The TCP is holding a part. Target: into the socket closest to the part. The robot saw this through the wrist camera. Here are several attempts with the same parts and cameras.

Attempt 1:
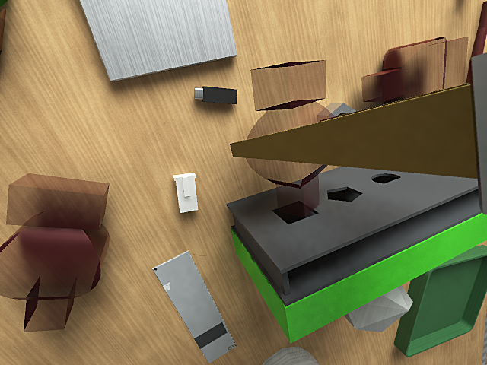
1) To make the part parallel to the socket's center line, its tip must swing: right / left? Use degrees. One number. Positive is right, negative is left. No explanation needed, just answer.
2
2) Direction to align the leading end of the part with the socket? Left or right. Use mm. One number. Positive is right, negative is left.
-3
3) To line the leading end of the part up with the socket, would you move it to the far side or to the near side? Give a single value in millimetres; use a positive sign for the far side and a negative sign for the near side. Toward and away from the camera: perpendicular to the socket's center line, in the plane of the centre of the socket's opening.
-2
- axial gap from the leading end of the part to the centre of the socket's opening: 1 mm

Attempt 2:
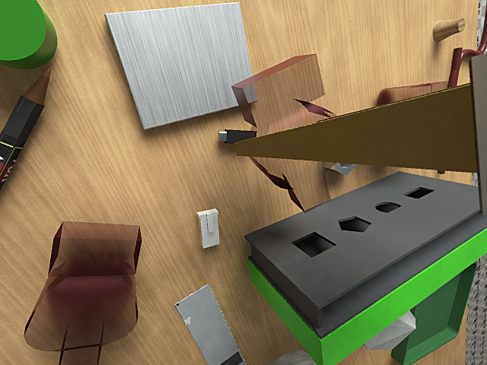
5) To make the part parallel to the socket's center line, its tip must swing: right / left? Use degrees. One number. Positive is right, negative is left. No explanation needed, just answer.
-9
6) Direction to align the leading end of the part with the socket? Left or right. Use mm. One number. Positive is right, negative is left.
-1
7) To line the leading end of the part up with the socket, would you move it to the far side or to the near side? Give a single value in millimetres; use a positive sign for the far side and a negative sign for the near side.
-3
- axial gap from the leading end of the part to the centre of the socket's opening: 30 mm

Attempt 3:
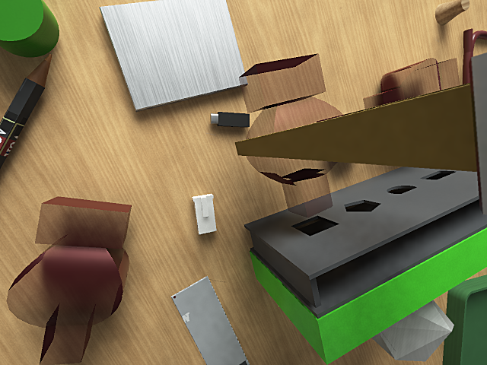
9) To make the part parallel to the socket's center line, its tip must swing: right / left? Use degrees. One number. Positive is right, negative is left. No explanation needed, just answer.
-1
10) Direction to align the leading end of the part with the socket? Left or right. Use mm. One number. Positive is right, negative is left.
1
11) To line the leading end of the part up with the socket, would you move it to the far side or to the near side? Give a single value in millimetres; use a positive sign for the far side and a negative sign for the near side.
5
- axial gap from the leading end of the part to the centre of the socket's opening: 12 mm

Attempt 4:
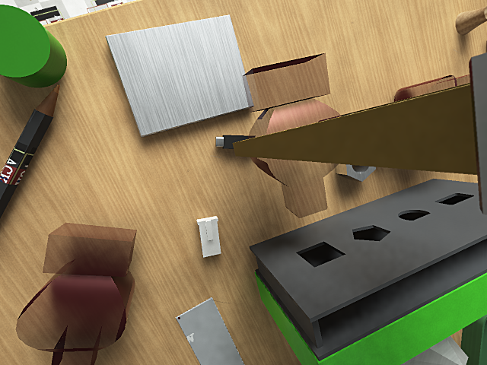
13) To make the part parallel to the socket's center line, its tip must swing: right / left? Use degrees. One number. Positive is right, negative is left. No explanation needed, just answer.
2
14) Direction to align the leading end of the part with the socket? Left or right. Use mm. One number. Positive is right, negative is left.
3
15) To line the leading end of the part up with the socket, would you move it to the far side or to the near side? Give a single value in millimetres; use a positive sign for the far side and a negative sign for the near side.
-5
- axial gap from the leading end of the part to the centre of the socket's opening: 27 mm
